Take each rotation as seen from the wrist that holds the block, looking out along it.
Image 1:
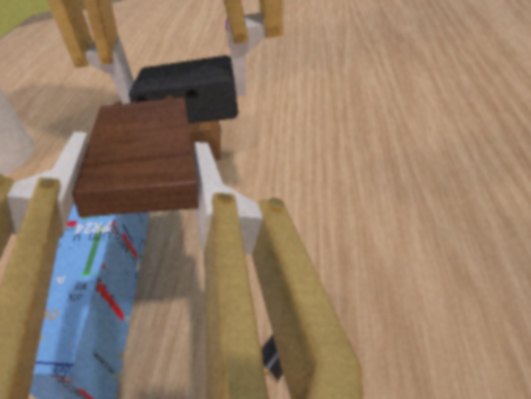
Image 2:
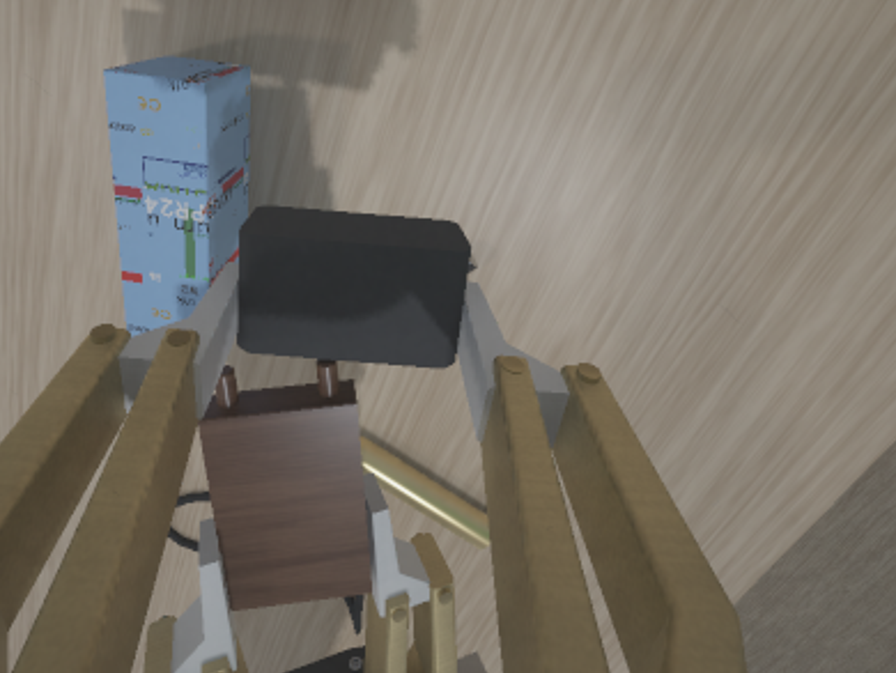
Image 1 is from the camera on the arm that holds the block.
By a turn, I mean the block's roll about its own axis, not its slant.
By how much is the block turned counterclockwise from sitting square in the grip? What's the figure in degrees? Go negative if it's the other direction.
12
